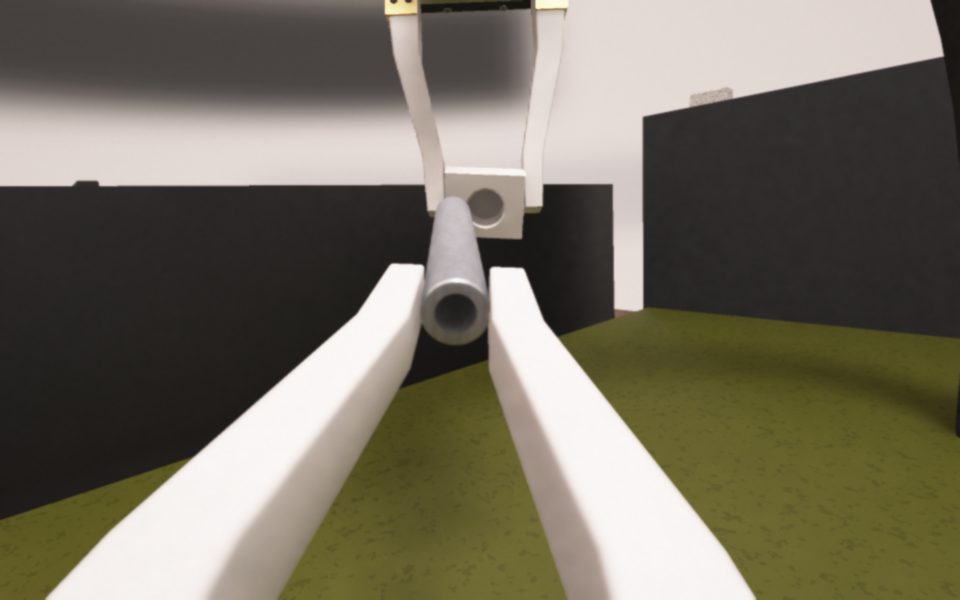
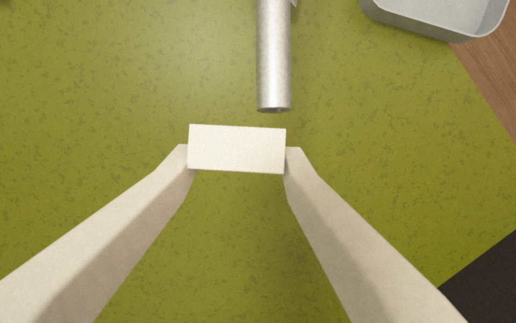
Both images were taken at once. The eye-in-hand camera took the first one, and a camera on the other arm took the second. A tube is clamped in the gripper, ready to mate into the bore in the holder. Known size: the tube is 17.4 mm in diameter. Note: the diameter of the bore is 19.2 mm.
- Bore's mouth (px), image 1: (485, 208)
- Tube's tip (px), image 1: (453, 214)
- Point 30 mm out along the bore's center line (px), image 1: (485, 223)
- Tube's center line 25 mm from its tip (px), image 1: (453, 224)
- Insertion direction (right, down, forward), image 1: [0.02, -0.40, 0.92]
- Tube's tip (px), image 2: (274, 110)
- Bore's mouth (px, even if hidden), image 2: (239, 133)
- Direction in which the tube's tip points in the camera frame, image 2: [0.01, 1.00, 0.00]
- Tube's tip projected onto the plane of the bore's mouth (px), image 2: (272, 134)
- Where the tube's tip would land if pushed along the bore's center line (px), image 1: (454, 208)
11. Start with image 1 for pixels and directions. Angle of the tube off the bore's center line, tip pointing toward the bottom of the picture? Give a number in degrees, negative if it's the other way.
+3
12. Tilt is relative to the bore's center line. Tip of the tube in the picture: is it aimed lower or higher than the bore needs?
lower
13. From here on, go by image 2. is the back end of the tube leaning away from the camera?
no
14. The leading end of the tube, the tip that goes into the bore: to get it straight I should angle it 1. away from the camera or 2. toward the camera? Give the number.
2
